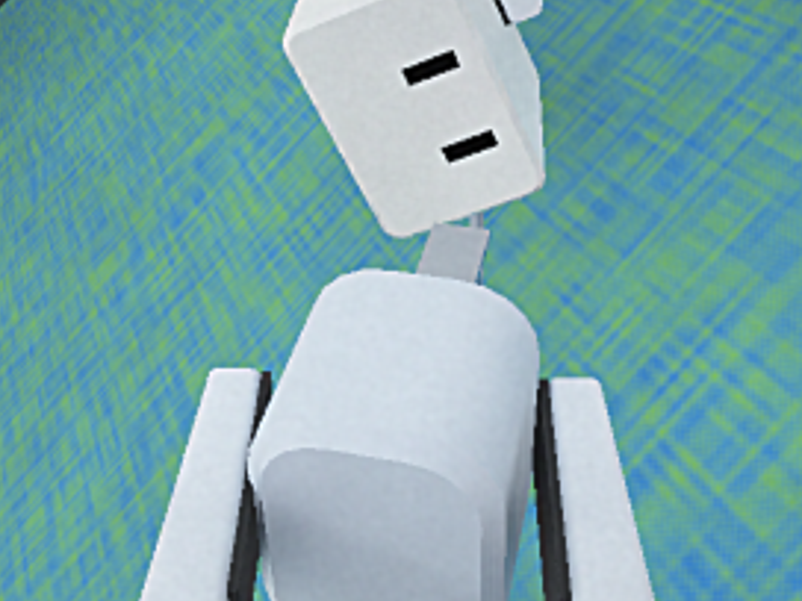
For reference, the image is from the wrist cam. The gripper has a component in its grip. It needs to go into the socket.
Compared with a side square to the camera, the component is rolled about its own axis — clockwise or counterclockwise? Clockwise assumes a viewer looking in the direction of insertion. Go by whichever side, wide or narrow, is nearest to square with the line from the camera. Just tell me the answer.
Counterclockwise

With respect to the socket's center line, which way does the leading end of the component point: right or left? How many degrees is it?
Right, 9.4 degrees

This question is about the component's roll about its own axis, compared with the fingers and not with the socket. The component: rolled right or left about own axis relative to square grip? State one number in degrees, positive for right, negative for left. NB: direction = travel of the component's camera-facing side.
-2.7

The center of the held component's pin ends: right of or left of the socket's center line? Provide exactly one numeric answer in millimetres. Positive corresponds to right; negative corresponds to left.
3

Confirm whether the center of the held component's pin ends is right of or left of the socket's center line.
Right

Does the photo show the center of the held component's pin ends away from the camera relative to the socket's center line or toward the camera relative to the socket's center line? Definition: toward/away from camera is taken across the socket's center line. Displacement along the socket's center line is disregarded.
Away

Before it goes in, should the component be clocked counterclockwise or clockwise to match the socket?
counterclockwise

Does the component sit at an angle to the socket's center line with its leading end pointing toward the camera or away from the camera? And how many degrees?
Toward, 5.3 degrees
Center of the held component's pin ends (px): (462, 274)
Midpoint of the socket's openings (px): (450, 108)
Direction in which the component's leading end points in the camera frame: [0.24, -0.54, 0.81]

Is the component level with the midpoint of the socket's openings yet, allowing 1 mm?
No
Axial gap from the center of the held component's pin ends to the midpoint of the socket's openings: 30 mm
